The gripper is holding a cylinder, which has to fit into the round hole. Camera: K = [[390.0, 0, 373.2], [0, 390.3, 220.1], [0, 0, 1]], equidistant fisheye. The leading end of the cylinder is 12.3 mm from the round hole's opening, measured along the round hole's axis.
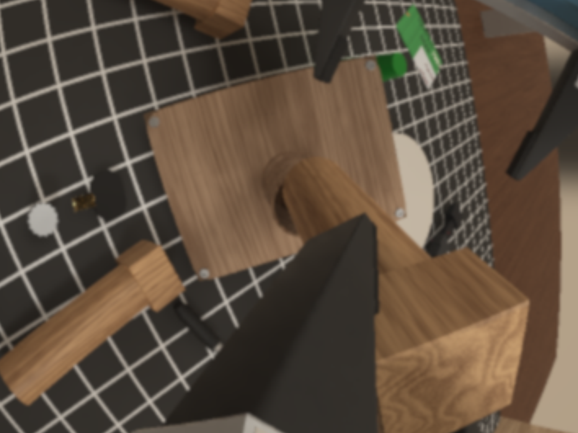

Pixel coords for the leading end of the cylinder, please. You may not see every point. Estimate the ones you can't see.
[315, 188]
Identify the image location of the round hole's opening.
[306, 204]
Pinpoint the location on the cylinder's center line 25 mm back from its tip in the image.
[330, 212]
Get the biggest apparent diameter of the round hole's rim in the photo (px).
64
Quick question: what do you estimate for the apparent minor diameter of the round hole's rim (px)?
61
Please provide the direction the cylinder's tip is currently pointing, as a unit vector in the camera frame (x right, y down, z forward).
[-0.35, -0.39, 0.85]
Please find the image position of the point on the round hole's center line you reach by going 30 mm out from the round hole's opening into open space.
[318, 224]
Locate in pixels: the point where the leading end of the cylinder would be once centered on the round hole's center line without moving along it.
[310, 212]
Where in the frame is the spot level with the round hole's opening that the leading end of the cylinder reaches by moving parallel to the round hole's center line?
[310, 182]
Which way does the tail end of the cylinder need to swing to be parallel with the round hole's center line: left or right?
Left
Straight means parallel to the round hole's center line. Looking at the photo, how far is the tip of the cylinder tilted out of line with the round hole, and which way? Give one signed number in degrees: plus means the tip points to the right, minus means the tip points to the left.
-2°
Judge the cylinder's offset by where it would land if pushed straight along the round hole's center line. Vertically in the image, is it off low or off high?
High
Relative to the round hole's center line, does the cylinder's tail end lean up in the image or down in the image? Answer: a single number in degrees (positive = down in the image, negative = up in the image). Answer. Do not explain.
7
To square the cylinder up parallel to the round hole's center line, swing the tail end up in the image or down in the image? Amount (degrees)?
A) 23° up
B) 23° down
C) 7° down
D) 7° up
D
